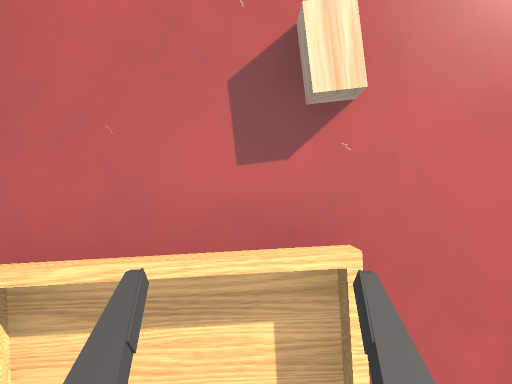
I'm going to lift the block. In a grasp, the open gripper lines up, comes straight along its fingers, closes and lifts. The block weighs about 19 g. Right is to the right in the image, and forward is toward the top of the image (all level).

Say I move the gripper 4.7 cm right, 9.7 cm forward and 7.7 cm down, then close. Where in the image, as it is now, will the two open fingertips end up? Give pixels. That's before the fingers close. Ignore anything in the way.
[274, 63] and [407, 64]

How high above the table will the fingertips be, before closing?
1.2 cm

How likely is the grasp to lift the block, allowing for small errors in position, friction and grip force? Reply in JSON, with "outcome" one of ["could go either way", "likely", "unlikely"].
{"outcome": "likely"}

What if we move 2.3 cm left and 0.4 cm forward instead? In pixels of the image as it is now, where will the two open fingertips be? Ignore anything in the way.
[77, 262] and [287, 264]

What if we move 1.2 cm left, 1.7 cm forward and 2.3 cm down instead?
[130, 220] and [309, 221]

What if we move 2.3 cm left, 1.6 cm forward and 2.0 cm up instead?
[45, 233] and [292, 235]

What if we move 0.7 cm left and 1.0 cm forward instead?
[126, 246] and [336, 247]

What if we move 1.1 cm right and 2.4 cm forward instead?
[179, 204] and [388, 206]

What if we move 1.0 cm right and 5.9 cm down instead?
[199, 250] and [345, 251]

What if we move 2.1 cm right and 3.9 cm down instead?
[219, 257] and [382, 258]
